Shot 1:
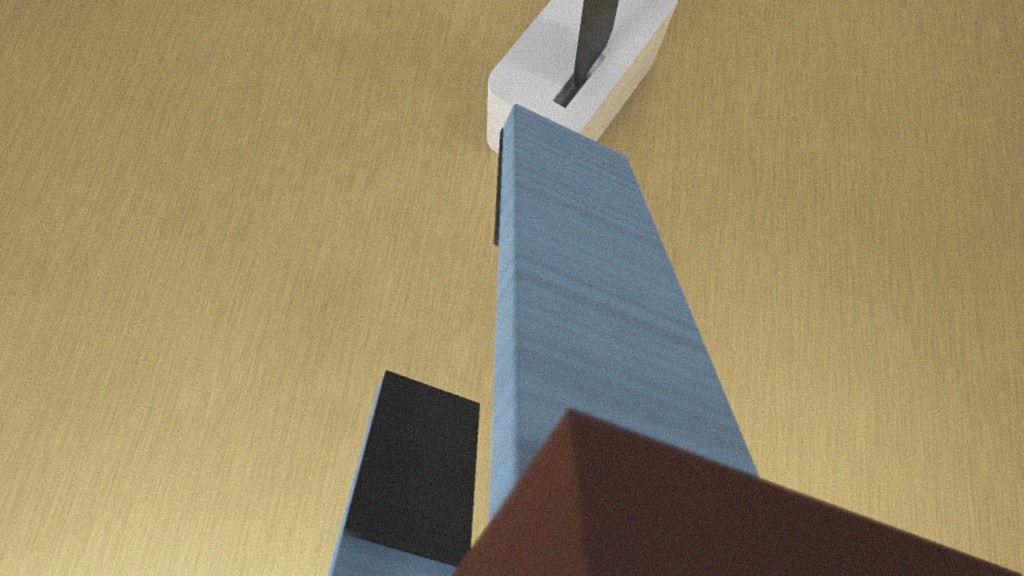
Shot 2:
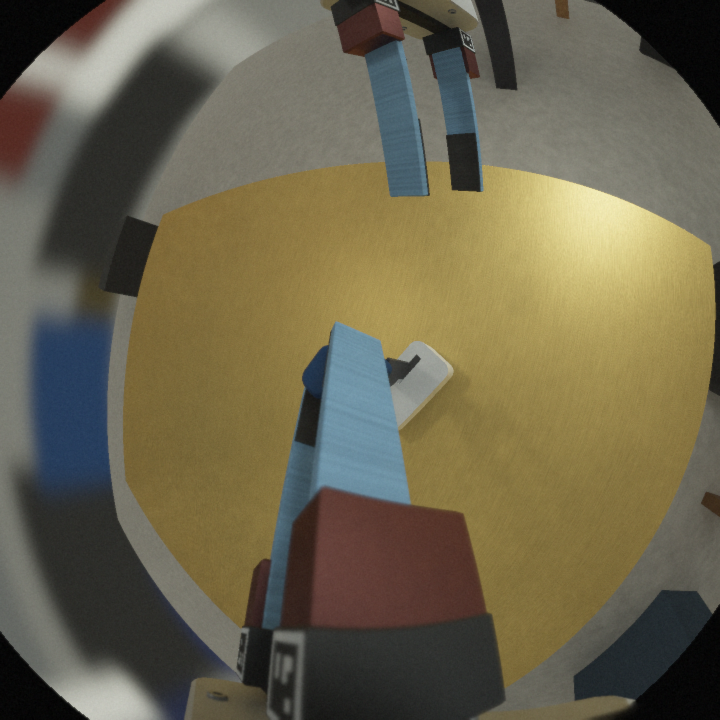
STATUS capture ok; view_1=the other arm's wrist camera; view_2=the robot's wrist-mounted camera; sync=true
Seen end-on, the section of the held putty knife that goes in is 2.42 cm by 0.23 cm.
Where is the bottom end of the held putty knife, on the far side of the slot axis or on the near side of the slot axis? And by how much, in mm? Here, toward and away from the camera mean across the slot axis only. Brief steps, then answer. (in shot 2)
Shot 2: tip at (401, 374), slot at (407, 369)
Shot 1: tip at (590, 65), slot at (579, 77)
Let g be the gap along the axis, d the offset away from shot 2's camera, and s the offset downward in shot 2
s ≈ 4.6 mm
In shot 2 it looks 4.5 mm out along the axis: 0.28 g + 0.96 d - 0.04 s = 4.5
In shot 1 it looks 5.0 mm out along the axis: 0.6 g + 0.24 d + 0.76 s = 5.0
Solving: g = 0.6 mm, d = 4.7 mm
Answer: far side, 4.7 mm
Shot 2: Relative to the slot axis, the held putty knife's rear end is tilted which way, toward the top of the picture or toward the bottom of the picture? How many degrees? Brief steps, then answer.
Tip at (401, 374)
50 mm back along its center line: (382, 373)
If it were straight, that would be at (378, 373)
The difference has a component of 0.0 px toward the bottom of the picture
At about 1.55 px/mm, that's 0.0 / 1.55 = 0.0 mm
Its rear end leans asin(0.0 / 50) = 0° that way
Answer: 0°
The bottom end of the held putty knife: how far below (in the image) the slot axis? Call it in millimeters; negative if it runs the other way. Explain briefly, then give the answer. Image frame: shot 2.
Tip at (401, 374), slot at (407, 369)
Gap along the axis ≈ 0.5 mm
Pushed straight in, it lands at (401, 374)
Its miss has a component of 5.7 px toward the bottom of the picture
Scale that way ≈ 1.23 px/mm
Offset = 5.7 / 1.23 = 4.6 mm
Answer: +4.6
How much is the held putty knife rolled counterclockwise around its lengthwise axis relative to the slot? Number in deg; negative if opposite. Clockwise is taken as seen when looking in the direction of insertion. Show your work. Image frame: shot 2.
Across its tip, its midline runs from (393, 384) to (409, 364)
Matched to the slot, that would run from (393, 383) to (410, 365)
So it's rolled about 2° counterclockwise
Answer: +2
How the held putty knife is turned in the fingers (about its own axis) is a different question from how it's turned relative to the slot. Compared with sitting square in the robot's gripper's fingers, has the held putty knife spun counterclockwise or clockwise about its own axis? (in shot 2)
clockwise
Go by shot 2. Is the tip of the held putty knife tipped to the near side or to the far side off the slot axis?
far side
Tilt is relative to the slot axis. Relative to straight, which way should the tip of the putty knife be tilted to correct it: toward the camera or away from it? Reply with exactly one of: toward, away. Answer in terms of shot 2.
toward
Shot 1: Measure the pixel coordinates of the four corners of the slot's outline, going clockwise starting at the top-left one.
(592, 48), (605, 55), (565, 107), (552, 100)
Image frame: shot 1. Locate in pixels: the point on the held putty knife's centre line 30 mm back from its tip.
(601, 6)
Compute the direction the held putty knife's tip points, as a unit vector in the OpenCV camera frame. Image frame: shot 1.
[0.00, 0.31, 0.95]
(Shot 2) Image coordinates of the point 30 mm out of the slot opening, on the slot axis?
(396, 367)
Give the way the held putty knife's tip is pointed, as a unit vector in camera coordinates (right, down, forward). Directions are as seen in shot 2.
[0.42, 0.04, 0.91]
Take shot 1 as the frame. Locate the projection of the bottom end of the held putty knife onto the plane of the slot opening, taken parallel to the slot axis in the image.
(590, 66)
